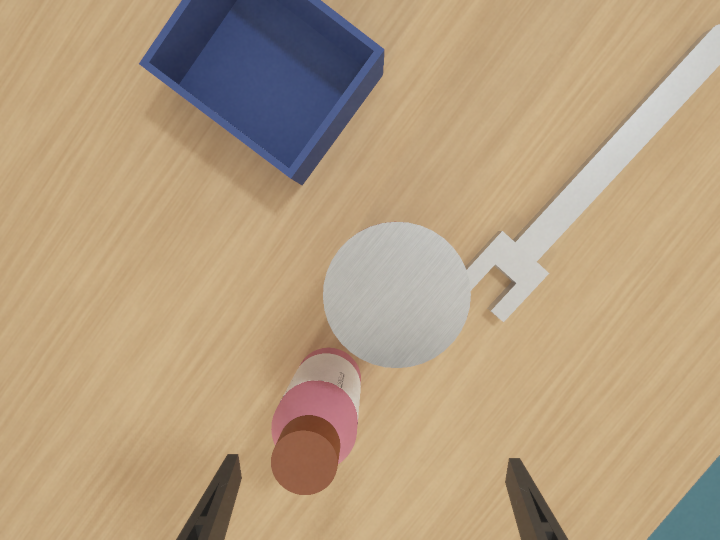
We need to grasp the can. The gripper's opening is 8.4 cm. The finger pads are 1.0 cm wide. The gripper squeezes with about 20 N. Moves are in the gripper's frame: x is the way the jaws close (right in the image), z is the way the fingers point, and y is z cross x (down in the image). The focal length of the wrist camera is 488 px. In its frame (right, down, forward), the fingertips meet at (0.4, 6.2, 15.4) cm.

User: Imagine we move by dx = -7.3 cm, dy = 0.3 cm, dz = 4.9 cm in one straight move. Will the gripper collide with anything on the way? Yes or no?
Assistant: No
